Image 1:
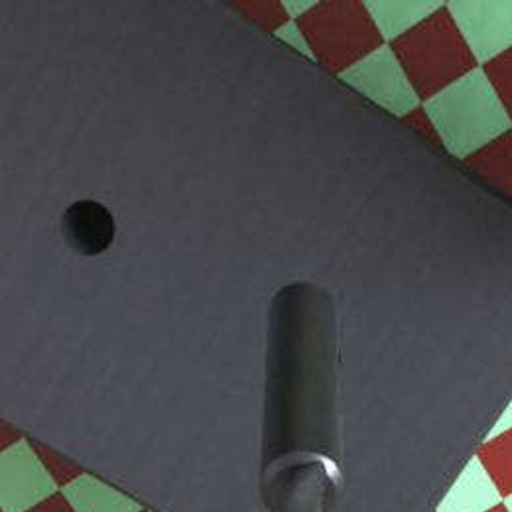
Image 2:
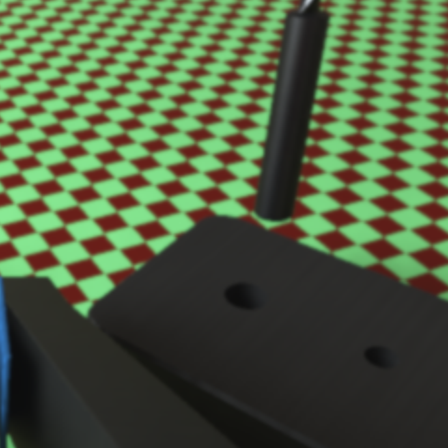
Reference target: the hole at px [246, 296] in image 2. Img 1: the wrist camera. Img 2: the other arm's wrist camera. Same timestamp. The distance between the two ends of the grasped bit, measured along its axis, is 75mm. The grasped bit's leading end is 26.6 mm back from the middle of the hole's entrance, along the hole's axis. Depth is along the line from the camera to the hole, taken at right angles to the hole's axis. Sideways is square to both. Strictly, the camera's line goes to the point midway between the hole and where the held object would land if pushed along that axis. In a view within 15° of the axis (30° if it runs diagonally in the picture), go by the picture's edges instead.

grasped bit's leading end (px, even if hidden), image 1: [302, 311]
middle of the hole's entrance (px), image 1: [302, 362]
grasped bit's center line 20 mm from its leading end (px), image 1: [302, 409]
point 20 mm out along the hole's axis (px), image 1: [302, 404]
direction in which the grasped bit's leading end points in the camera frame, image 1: [0.00, -0.58, 0.82]
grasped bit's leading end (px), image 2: [272, 216]
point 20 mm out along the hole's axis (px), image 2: [262, 214]
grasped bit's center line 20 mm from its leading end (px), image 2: [292, 101]
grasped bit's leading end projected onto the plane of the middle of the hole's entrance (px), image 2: [248, 329]
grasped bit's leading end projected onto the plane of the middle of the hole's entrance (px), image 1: [302, 268]

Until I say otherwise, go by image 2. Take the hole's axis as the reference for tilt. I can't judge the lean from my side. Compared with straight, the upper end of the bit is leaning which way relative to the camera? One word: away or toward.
away

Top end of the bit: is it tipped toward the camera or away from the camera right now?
away

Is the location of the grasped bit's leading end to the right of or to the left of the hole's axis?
right

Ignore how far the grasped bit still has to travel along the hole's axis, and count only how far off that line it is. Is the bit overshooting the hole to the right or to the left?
right

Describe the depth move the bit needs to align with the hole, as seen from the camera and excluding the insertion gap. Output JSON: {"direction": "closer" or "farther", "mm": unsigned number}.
{"direction": "farther", "mm": 10.6}

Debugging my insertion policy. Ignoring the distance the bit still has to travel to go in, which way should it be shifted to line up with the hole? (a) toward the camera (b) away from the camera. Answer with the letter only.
b

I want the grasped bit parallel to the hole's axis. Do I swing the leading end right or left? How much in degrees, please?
2° left
